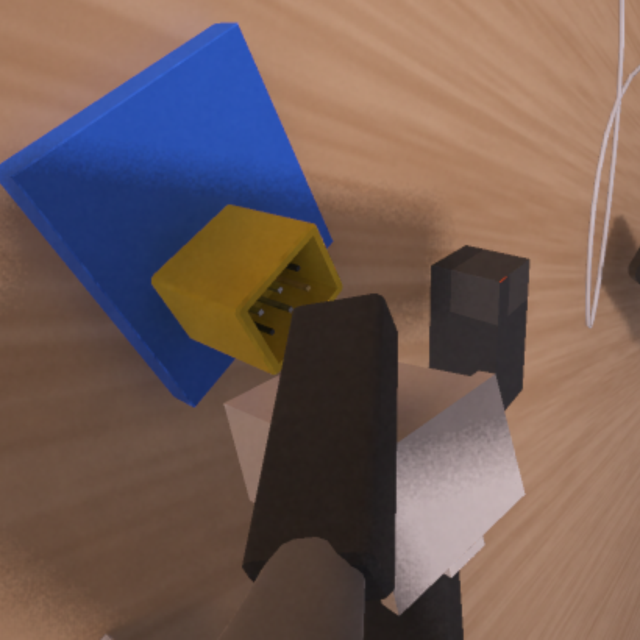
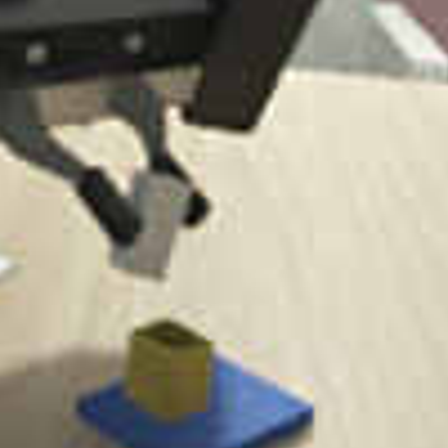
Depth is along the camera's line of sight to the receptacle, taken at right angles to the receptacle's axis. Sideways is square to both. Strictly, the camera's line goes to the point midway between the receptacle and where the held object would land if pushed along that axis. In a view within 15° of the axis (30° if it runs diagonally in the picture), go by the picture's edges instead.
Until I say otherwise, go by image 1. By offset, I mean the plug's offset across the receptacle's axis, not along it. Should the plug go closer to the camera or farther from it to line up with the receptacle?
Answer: Farther
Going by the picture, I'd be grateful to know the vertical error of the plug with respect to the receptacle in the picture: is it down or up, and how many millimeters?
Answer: Down, 13.6 mm
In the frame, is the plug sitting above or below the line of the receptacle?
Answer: Below
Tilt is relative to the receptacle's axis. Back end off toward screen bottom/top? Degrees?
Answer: Toward screen top, 4.6°
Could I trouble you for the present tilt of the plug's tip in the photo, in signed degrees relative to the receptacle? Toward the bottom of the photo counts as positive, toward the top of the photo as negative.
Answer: +4.6°
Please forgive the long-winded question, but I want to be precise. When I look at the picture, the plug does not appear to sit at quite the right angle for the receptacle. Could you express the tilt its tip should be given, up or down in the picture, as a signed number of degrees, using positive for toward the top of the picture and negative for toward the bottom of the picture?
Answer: +4.6°
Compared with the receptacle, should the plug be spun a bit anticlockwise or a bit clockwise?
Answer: anticlockwise
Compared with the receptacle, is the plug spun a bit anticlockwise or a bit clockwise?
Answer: clockwise
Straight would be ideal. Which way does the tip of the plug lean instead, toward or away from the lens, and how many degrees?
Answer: Away from the lens, 21.0°
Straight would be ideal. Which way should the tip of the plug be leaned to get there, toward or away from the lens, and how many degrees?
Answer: Toward the lens, 21.0°
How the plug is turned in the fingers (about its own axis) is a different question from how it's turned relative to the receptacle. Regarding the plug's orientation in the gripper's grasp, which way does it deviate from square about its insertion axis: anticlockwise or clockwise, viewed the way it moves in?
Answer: Clockwise
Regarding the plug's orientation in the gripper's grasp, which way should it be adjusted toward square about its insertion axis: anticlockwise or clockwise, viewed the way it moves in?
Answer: Anticlockwise
